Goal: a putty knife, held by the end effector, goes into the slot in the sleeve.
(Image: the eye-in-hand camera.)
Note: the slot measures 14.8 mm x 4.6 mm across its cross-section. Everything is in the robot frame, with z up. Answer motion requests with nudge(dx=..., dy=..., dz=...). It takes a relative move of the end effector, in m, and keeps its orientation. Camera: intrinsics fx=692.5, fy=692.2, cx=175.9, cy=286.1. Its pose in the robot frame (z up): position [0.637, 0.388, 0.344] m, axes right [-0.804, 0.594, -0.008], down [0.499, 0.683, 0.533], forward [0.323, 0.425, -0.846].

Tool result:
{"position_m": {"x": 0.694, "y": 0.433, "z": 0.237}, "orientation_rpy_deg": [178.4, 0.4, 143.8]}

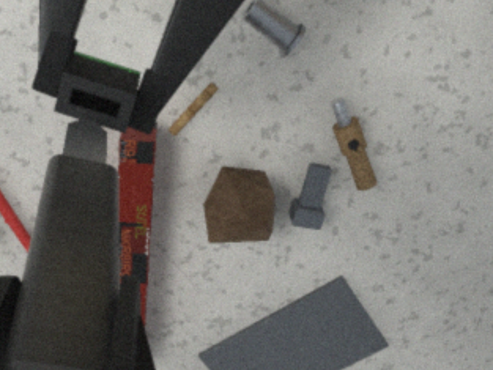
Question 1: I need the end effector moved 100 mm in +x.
nudge(dx=0.100, dy=0.000, dz=0.000)
